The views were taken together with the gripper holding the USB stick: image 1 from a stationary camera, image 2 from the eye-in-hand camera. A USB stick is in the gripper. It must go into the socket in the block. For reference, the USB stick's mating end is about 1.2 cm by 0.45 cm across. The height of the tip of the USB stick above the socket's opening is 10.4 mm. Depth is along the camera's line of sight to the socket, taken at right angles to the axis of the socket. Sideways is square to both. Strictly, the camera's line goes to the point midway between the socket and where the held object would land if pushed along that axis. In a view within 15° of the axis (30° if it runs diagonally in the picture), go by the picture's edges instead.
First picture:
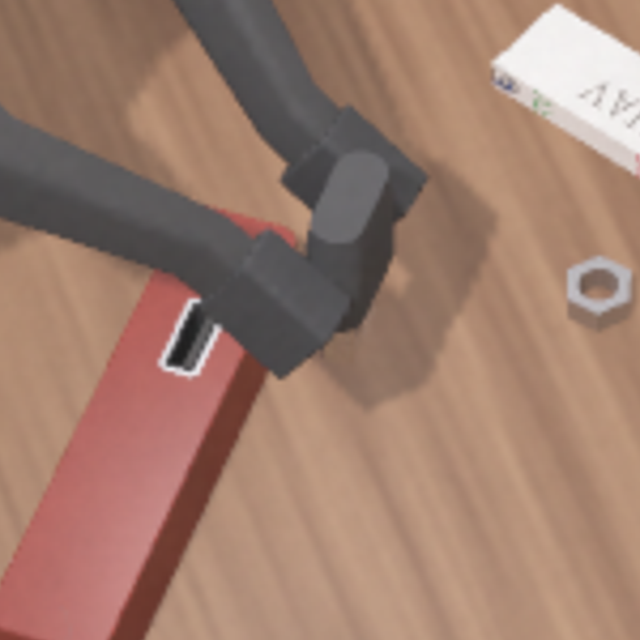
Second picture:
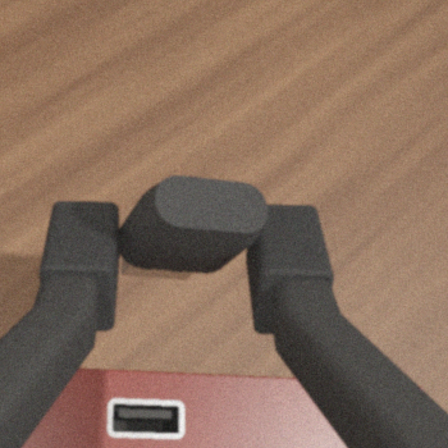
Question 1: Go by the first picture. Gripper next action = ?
Shift the USB stick 23.4 mm to the left and 9.5 mm further from the camera. Then guide it straight in.
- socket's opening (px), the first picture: [193, 337]
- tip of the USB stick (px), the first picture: [351, 331]
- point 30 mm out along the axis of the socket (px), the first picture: [177, 215]
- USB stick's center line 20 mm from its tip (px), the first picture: [350, 250]
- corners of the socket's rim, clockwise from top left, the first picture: [193, 301], [224, 309], [193, 373], [163, 364]
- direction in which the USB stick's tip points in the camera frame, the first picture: [0.06, 0.52, 0.85]
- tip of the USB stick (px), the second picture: [154, 265]
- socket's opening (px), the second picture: [146, 418]
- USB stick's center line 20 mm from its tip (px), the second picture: [186, 231]
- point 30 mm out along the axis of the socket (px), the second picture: [198, 406]
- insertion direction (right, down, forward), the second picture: [-0.25, 0.34, 0.91]
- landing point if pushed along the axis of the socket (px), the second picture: [140, 278]
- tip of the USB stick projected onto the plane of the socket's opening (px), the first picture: [354, 372]

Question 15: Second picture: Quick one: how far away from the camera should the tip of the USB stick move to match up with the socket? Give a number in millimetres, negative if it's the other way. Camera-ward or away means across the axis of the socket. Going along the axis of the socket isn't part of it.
-11.7

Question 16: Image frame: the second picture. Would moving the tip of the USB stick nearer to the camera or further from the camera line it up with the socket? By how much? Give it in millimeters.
11.7 mm nearer
